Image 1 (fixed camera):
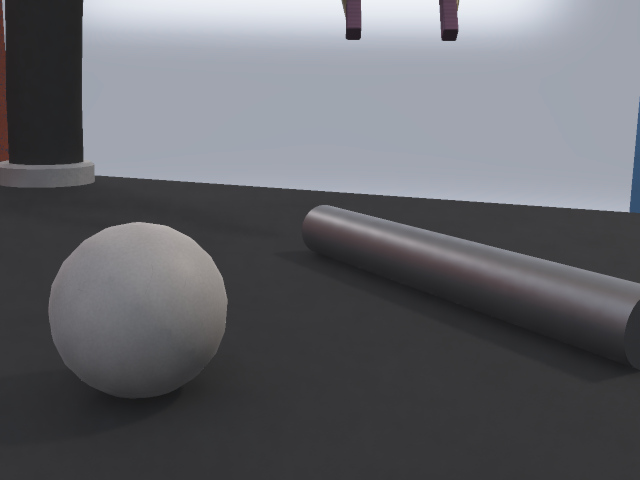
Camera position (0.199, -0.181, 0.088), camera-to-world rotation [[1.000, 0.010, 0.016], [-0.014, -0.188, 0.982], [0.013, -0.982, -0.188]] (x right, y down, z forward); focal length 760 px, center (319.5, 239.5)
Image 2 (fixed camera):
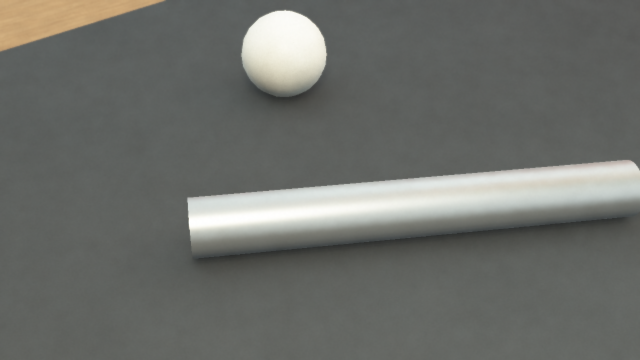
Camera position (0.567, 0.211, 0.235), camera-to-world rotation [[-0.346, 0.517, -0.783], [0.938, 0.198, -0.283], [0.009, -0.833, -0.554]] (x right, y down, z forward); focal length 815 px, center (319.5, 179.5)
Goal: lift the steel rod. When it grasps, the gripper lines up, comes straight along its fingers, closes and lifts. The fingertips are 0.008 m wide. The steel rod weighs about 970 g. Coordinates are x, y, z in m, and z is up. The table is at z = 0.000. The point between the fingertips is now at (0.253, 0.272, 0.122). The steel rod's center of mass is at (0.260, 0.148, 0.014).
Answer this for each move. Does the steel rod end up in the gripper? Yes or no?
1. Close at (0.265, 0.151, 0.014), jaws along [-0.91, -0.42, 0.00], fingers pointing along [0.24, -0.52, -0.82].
Yes
